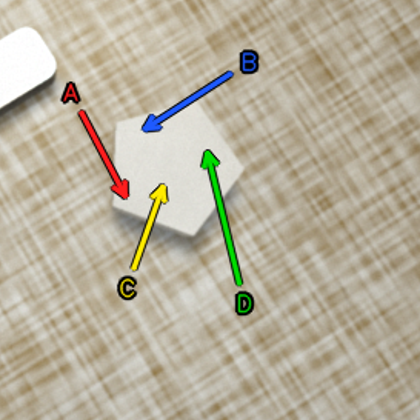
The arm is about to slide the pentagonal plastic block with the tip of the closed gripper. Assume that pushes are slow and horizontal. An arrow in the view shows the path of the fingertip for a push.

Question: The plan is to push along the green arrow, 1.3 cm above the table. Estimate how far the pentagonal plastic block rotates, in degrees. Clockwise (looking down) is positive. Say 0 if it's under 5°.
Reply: -37
